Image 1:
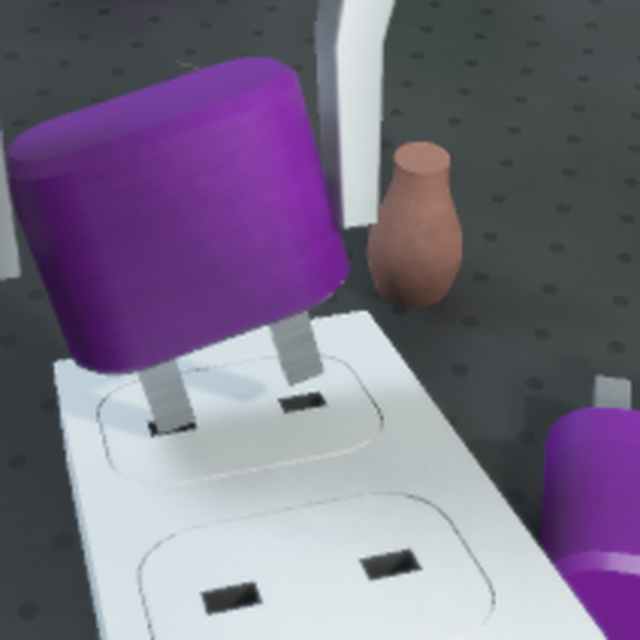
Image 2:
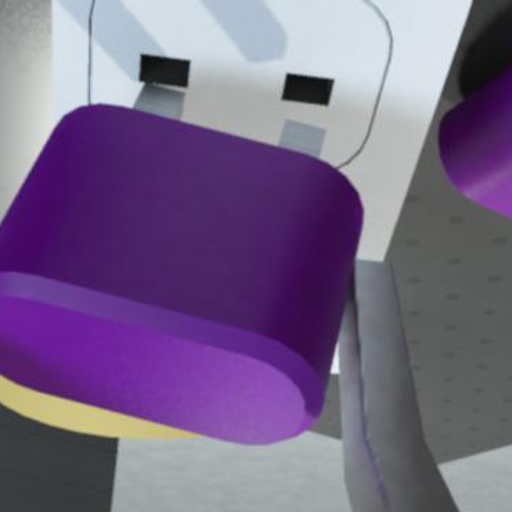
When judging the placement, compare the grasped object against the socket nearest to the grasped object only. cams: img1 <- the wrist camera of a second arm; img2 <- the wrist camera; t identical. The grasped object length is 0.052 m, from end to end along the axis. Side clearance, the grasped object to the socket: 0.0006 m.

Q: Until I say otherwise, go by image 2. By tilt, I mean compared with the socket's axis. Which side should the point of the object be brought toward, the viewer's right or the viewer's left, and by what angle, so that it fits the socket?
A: The viewer's left, 12°

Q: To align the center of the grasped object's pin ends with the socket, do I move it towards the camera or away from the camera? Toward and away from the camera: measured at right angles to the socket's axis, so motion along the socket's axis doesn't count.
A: towards

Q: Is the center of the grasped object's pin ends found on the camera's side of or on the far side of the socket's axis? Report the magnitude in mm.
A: far side, 3.1 mm

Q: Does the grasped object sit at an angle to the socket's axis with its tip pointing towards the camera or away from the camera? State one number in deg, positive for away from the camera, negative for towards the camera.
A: 1

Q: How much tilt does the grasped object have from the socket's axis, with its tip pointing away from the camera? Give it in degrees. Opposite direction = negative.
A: 1

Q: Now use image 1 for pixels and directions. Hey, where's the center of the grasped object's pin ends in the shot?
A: (241, 399)

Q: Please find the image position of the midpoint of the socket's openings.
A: (237, 413)

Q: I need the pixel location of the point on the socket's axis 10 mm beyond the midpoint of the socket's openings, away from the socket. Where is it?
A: (233, 359)

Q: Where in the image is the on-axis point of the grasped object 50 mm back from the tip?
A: (149, 118)

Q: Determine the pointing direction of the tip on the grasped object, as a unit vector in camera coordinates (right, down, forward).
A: [0.25, 0.88, 0.41]

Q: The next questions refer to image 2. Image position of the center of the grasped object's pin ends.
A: (234, 114)

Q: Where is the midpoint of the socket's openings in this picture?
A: (236, 80)

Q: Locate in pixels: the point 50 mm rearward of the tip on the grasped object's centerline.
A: (139, 363)

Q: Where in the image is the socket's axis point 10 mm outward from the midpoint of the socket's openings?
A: (235, 122)

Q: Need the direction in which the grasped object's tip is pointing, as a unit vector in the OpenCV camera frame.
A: [0.20, -0.74, 0.64]

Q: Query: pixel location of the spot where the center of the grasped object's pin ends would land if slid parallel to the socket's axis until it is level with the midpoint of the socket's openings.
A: (235, 96)

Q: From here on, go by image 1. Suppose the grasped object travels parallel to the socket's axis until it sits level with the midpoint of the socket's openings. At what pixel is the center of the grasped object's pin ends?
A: (243, 422)
